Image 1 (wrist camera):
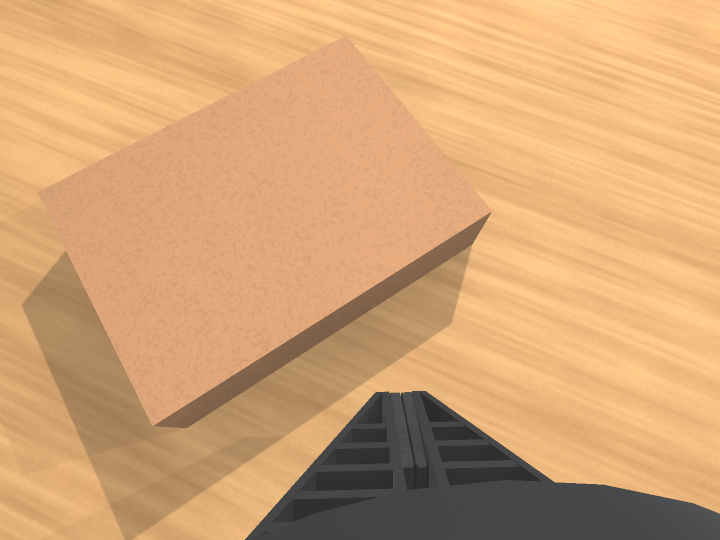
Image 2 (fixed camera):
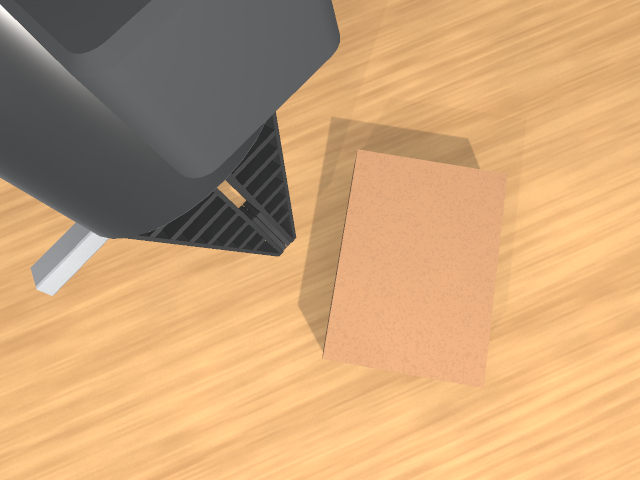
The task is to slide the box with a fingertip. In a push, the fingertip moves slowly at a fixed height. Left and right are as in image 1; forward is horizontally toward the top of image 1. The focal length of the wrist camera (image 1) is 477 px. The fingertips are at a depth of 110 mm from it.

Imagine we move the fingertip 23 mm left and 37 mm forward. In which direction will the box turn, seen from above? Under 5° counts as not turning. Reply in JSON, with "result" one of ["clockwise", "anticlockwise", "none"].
{"result": "none"}
